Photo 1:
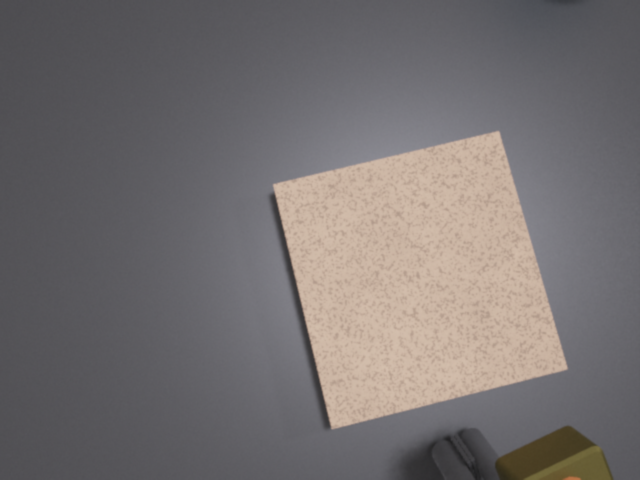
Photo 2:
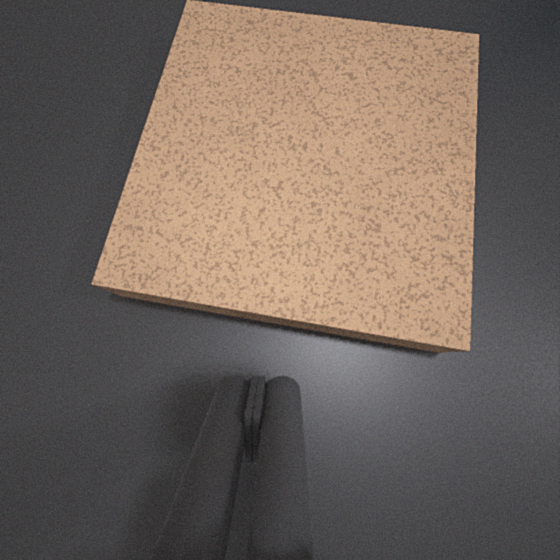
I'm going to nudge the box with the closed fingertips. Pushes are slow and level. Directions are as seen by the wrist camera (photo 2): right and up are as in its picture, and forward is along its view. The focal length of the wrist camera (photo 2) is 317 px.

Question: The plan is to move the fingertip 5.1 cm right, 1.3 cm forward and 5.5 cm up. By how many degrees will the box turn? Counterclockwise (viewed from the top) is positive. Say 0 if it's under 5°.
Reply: 22

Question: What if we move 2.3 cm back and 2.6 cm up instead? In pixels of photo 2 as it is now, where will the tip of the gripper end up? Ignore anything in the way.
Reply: [254, 340]
